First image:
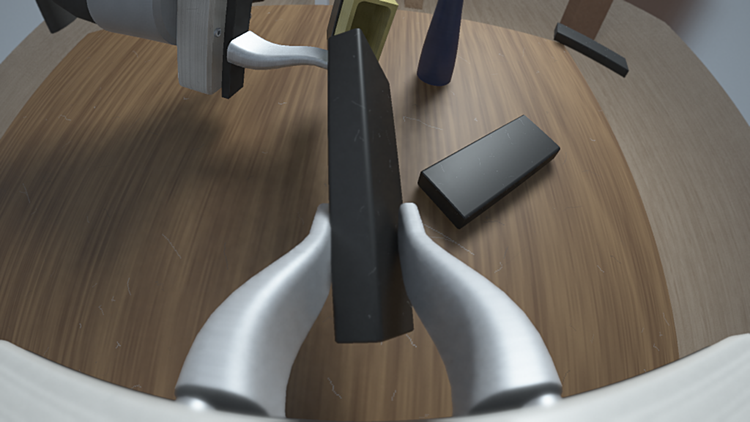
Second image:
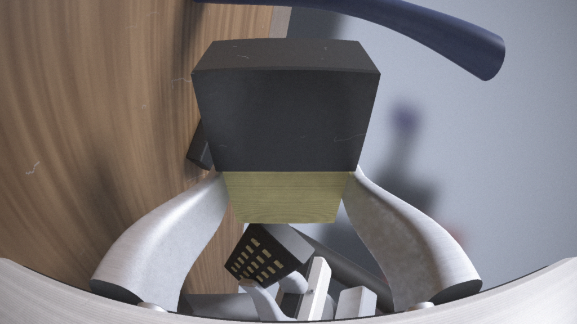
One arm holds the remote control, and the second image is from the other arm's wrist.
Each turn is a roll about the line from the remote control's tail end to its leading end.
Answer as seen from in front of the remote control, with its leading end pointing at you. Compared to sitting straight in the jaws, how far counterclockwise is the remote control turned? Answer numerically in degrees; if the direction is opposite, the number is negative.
-20

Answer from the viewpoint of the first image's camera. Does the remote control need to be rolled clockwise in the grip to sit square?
yes
